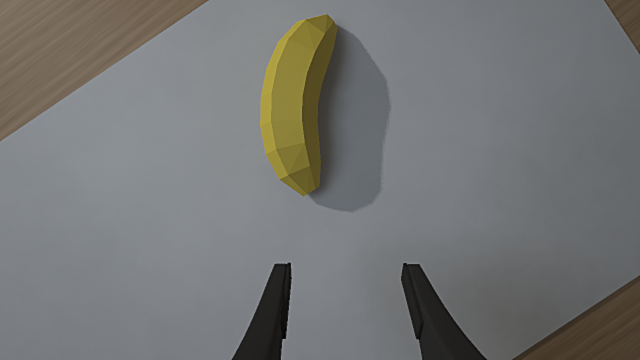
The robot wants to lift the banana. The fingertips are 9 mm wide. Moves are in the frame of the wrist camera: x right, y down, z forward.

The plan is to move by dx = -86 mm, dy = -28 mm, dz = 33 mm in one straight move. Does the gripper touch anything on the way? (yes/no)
no

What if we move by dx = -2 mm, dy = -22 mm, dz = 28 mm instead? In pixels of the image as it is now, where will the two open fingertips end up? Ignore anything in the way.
(291, 208) and (383, 209)
